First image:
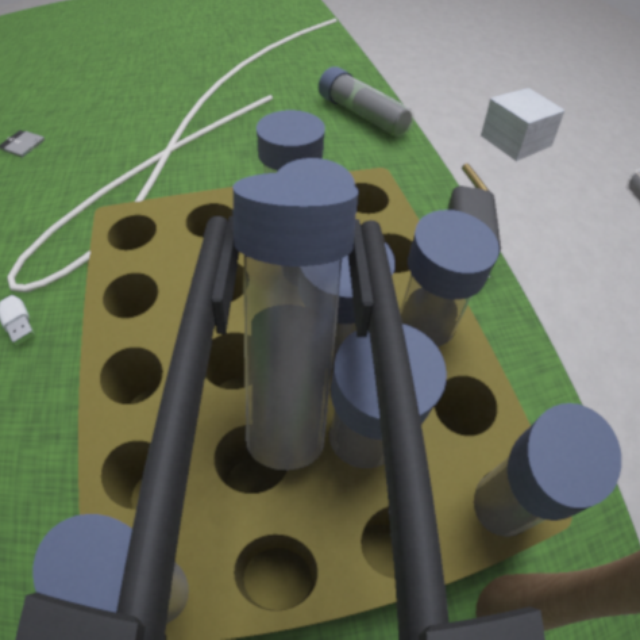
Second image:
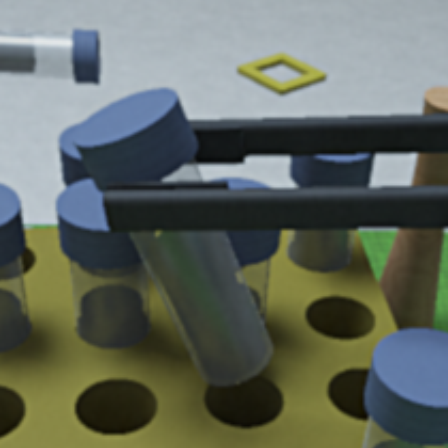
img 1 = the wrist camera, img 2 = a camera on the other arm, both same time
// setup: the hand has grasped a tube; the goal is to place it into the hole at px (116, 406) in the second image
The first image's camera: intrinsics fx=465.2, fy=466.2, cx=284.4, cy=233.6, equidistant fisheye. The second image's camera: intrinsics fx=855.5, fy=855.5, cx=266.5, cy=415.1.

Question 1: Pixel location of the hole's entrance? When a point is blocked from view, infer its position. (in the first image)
(233, 359)
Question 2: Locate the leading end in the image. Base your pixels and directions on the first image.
(285, 443)
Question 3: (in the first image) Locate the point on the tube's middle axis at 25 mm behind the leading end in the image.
(287, 385)
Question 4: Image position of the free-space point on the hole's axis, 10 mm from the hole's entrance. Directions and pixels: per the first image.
(230, 345)
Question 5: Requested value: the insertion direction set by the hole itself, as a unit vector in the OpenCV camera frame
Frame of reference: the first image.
[0.00, 0.72, 0.70]
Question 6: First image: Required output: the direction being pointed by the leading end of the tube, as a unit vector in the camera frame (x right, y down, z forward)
[-0.03, 0.93, 0.36]
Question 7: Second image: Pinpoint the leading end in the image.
(237, 362)
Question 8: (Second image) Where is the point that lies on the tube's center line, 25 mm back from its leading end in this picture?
(208, 299)
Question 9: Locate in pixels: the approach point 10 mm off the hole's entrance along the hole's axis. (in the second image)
(114, 381)
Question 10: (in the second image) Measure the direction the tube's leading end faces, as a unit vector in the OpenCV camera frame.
[0.32, 0.71, 0.62]
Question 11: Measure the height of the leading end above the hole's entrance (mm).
5.6
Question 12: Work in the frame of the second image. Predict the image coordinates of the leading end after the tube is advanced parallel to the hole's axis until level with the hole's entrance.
(236, 375)
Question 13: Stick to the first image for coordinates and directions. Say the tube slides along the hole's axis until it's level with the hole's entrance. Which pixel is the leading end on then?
(285, 449)
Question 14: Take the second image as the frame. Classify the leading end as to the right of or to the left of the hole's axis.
right
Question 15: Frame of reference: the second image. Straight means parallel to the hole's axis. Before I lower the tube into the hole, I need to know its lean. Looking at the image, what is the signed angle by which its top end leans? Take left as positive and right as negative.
23°
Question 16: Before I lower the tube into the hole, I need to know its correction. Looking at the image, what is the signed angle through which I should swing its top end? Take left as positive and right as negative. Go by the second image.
-23°
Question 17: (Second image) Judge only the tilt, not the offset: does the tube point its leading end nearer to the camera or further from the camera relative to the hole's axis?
nearer
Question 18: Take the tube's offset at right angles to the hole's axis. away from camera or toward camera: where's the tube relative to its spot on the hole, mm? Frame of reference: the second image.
away from camera, 14.5 mm
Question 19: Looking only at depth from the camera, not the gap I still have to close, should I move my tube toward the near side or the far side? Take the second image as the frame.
Toward the near side.
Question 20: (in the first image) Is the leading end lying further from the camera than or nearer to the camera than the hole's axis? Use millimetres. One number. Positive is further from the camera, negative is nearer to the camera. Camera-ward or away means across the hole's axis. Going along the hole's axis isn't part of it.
-37.3
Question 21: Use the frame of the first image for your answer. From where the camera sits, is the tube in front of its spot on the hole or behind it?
in front
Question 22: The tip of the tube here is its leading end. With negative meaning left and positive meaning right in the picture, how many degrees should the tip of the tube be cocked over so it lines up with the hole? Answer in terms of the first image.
5°
